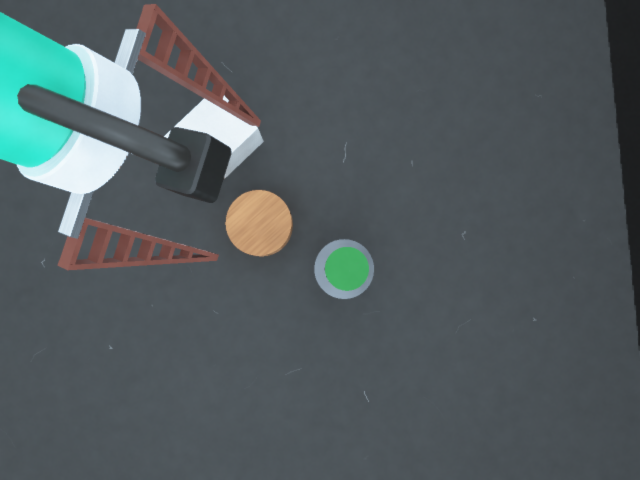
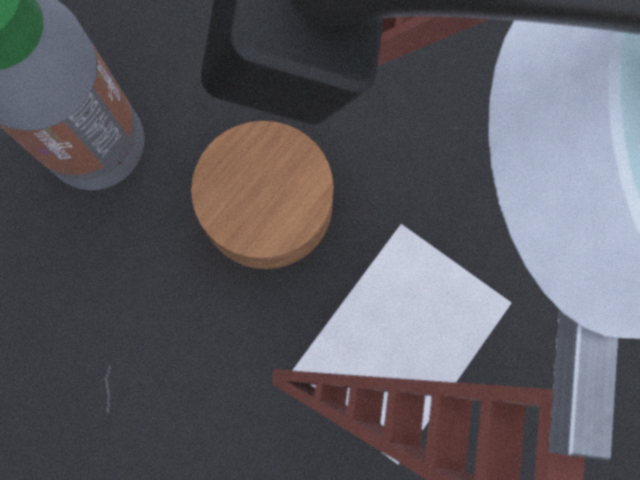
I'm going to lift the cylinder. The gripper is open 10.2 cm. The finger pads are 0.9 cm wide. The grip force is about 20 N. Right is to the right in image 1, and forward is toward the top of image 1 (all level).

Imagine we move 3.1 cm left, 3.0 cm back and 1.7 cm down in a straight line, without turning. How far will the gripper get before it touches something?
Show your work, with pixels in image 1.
Path of the gripper's tip: [234, 189] to [198, 230]
Height above the table: 5.8 cm to 4.1 cm
After 2.9 cm, a finger hits the plastic block at [227, 152].
Answer: About 2.9 cm
